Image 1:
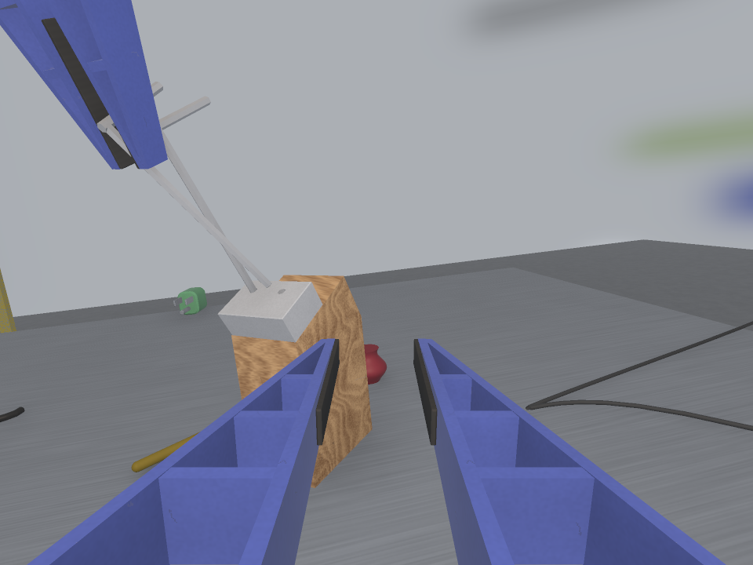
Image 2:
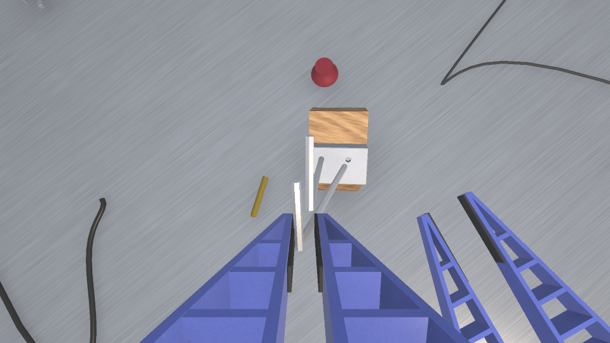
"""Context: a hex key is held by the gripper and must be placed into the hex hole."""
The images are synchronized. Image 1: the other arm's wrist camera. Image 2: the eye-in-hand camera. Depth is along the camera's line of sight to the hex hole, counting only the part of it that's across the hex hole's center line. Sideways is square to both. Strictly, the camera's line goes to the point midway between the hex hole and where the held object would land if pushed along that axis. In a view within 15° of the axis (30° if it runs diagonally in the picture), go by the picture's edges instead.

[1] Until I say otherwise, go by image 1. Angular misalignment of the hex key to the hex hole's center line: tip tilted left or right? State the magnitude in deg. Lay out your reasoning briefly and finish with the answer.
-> Tip at (268, 285)
50 mm back along its center line: (166, 184)
If it were straight, that would be at (201, 166)
The difference has a component of 40.5 px left
At about 3.19 px/mm, that's 40.5 / 3.19 = 12.7 mm
Its rear end leans asin(12.7 / 50) = 15° that way, so its tip points right
Final answer: right, 15°
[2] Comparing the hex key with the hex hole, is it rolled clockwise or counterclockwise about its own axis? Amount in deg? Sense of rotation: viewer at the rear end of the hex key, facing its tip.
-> Can't tell exactly from this view: probably between 20° clockwise and 23° counterclockwise. A closer look or another angle would help.
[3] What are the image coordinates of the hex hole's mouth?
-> (281, 291)
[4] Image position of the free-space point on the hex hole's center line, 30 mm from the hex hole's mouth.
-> (246, 227)
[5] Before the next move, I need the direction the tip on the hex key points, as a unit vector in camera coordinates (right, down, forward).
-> [0.54, 0.66, 0.52]
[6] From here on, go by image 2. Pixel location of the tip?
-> (344, 166)
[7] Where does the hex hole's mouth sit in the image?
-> (348, 159)
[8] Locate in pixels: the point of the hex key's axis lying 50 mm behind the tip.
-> (318, 212)
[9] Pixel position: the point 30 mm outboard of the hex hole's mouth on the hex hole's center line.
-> (349, 175)
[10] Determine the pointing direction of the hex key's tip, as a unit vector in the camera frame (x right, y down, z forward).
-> [0.33, -0.40, 0.85]
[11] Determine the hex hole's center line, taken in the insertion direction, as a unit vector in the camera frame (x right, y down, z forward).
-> [0.11, -0.28, 0.95]
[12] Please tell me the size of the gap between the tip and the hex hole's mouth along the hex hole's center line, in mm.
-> 5.2 mm
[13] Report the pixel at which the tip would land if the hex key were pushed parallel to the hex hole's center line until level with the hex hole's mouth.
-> (344, 163)
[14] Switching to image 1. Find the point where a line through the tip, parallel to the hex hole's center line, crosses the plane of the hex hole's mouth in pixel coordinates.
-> (274, 295)
